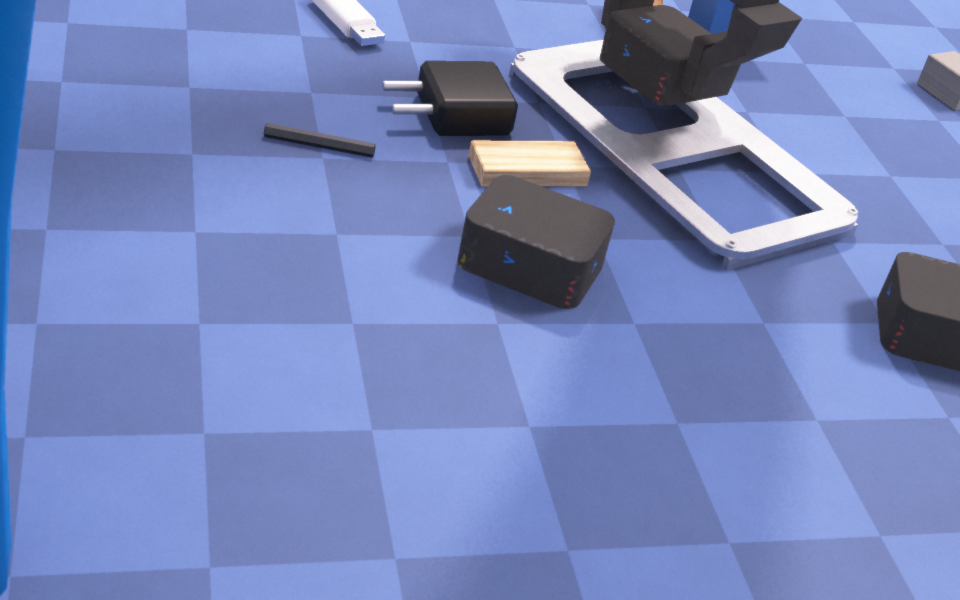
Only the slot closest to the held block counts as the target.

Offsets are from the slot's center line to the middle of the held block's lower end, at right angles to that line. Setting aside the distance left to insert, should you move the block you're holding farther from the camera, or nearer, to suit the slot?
Nearer

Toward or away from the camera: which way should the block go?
Toward the camera

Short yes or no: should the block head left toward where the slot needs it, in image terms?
Yes

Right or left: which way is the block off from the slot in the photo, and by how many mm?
Right, 9.5 mm

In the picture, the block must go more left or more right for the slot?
More left
